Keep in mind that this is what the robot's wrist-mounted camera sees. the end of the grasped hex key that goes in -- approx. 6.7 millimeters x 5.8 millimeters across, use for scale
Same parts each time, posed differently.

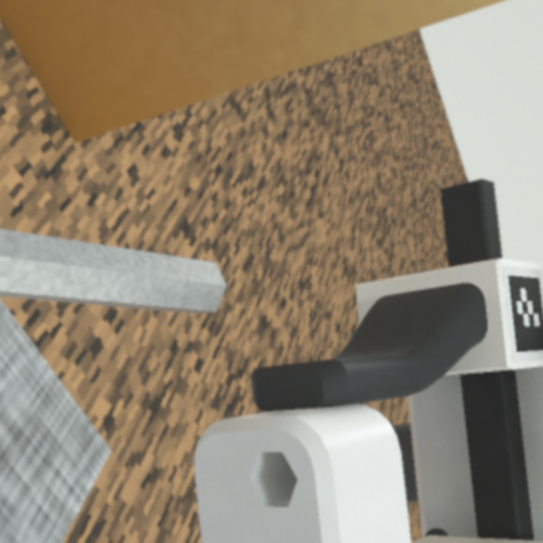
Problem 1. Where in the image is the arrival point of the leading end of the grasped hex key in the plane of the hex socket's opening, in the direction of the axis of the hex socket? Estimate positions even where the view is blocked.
(222, 289)

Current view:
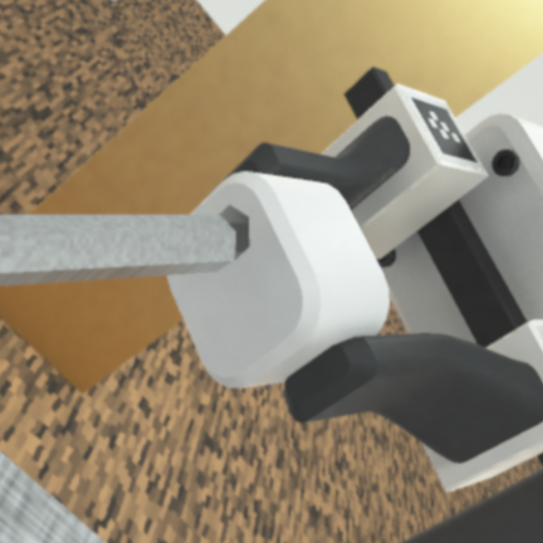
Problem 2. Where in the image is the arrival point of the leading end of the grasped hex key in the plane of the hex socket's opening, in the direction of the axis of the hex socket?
(249, 245)

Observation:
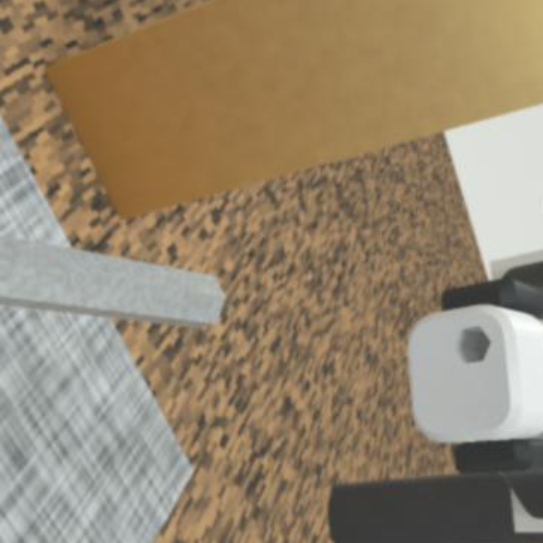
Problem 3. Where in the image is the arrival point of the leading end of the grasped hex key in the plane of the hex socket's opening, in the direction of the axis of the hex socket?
(472, 343)

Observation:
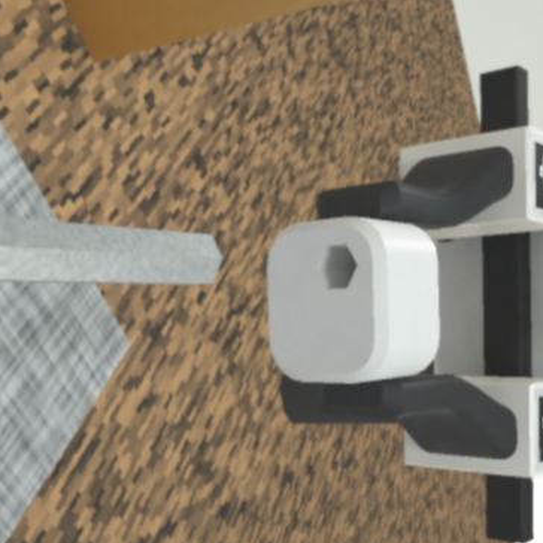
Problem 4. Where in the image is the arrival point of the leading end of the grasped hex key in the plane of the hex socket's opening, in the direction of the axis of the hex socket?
(336, 266)
